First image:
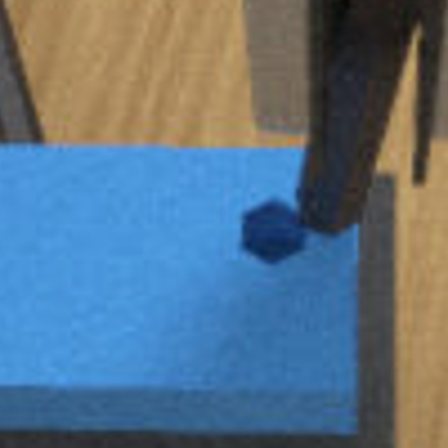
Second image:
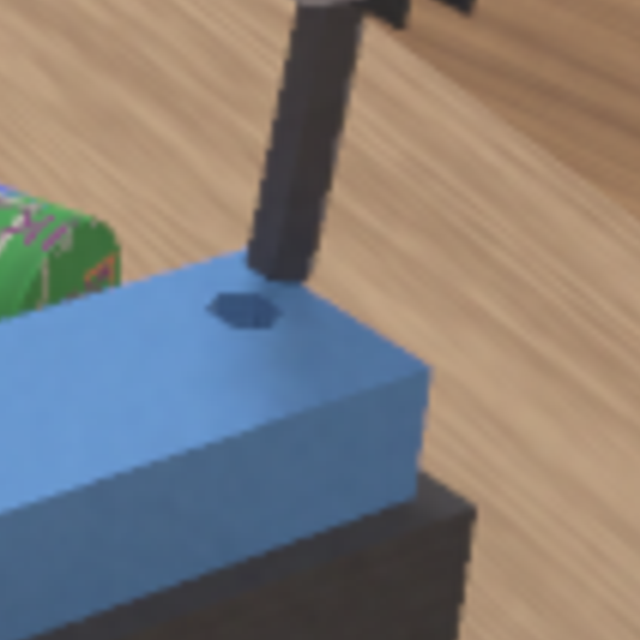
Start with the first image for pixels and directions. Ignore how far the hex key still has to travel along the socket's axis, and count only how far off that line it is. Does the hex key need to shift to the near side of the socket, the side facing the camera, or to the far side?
near
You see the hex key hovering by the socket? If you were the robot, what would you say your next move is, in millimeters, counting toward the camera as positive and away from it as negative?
+1 mm
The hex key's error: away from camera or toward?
Away from the camera.
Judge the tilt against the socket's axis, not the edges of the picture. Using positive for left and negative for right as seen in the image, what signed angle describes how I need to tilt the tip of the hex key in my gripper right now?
-7°
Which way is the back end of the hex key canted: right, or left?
It's canted right.
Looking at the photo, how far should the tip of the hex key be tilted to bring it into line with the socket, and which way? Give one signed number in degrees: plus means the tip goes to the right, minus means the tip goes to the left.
7°
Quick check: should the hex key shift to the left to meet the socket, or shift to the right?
It should shift to the left.
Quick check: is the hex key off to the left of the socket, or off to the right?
It's off to the right.
